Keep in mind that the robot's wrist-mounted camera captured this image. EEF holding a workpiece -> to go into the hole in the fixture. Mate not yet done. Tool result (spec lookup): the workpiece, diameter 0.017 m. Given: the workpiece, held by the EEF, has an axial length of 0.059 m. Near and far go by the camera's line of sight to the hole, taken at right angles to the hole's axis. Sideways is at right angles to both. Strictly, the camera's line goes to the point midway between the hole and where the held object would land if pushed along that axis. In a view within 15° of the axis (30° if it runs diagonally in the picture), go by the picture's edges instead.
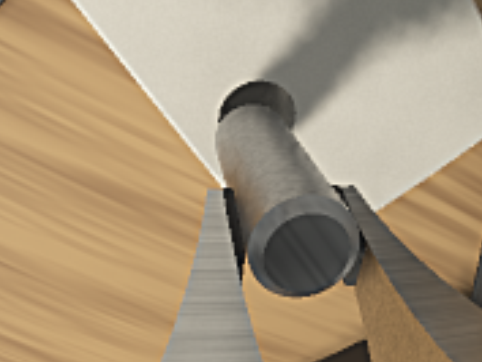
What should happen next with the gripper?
Tilt the workpiece's tail end 3.1° left and 9.6° to the far side, pivoting on its tip. Move the workpiece 3.2 mm right and 2.5 mm to the near side. Then slide it straight in.
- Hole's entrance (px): (257, 117)
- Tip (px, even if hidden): (250, 138)
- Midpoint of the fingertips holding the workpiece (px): (279, 204)
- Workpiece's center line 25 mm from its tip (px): (268, 174)
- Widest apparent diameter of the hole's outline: 79 px
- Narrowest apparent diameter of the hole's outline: 70 px
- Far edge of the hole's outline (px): (268, 149)
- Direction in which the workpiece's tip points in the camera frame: [0.01, -0.16, 0.99]
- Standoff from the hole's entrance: 3.9 mm
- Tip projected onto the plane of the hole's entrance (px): (248, 130)
